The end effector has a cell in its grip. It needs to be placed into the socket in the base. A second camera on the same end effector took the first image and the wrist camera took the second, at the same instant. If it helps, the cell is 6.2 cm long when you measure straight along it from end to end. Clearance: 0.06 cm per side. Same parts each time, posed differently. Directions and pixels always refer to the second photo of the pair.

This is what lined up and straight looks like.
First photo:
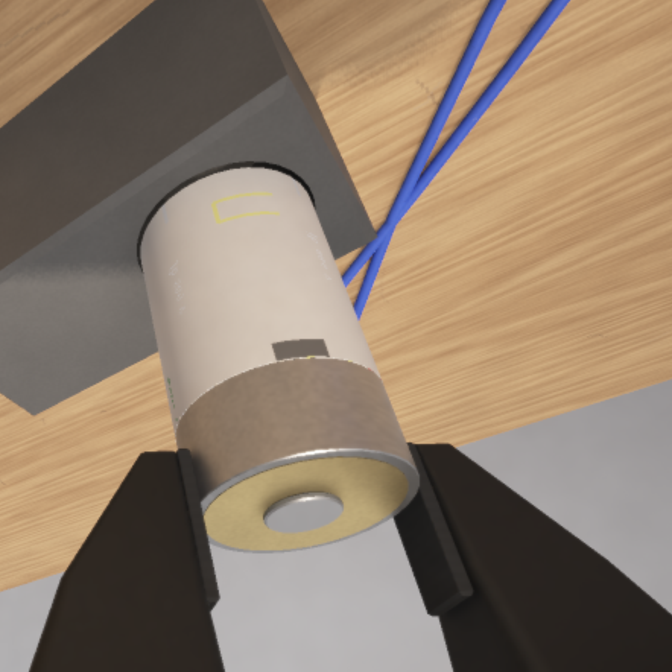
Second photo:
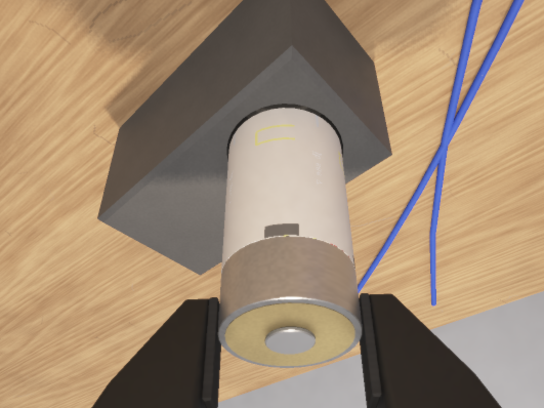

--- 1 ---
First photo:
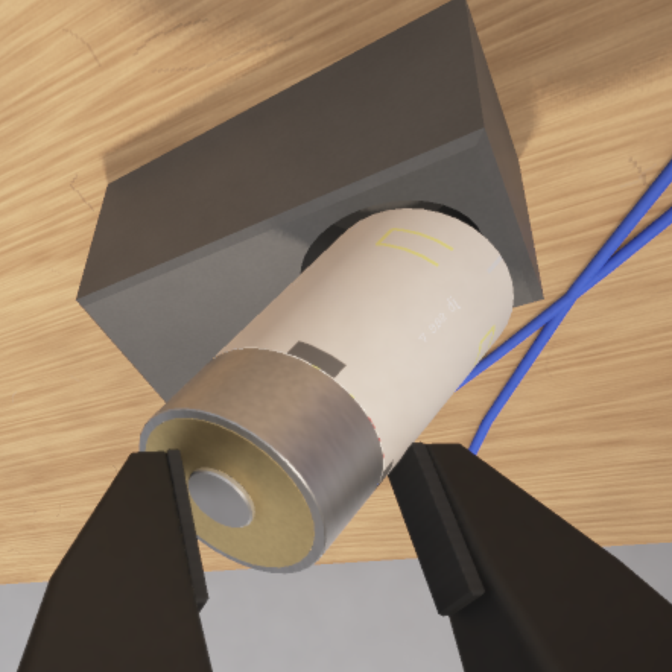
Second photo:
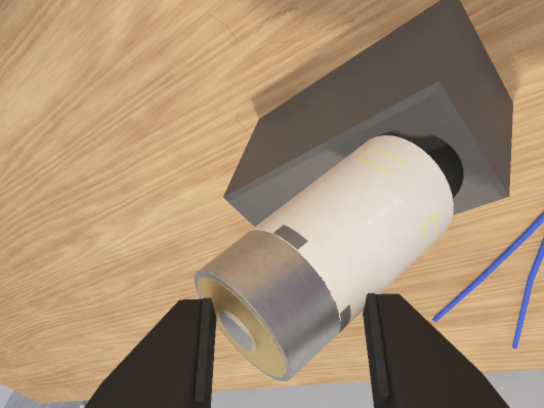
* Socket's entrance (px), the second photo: [406, 176]
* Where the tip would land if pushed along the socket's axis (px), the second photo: [410, 147]

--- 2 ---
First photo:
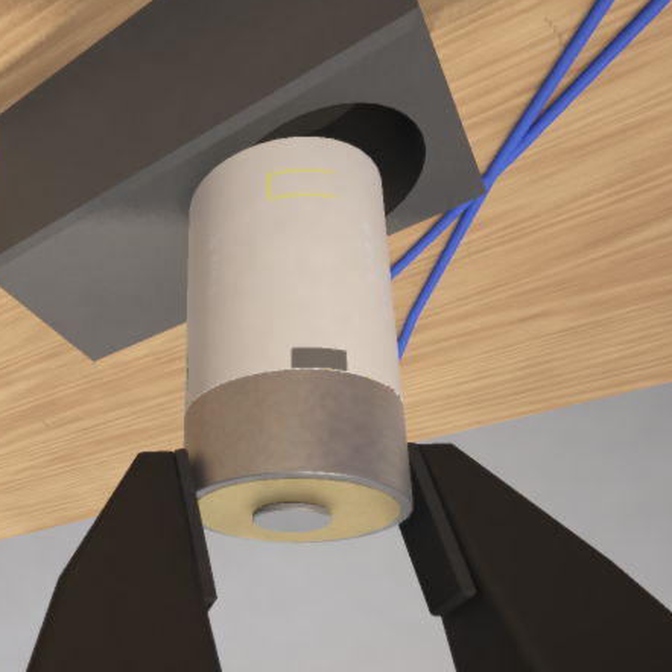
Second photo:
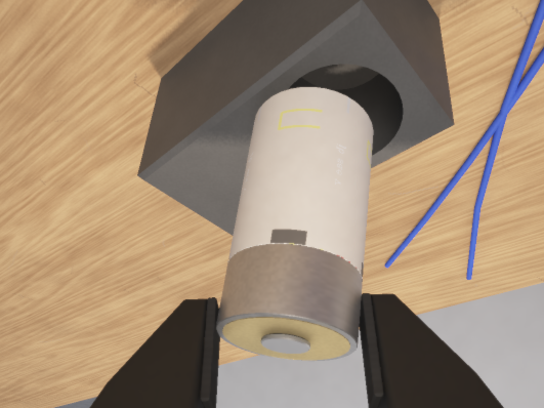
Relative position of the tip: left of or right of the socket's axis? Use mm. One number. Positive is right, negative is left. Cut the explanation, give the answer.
-7.3
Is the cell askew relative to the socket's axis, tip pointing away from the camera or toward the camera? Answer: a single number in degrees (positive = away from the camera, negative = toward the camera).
-5.0
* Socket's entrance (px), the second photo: [339, 119]
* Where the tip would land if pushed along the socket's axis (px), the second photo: [313, 123]
